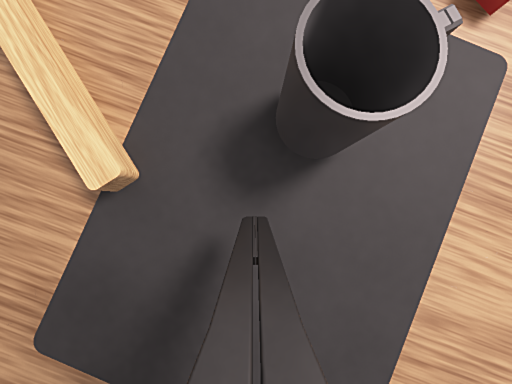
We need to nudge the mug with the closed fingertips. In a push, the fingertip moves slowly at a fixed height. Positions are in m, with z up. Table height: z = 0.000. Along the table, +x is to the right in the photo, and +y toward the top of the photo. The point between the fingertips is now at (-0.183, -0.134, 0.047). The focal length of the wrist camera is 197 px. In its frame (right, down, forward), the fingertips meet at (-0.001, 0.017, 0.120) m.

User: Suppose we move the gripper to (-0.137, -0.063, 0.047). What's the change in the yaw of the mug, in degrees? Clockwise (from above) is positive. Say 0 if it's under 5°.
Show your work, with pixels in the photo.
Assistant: The push goes from (254, 220) to (328, 106).
In the photo, it goes mostly up.
The center of mass is at (339, 93). Projected to the push's height, it's at (347, 83).
The push's line passes through the center of mass.
Pushing up, through the center of mass, slides it with almost no turn.
Answer: 0
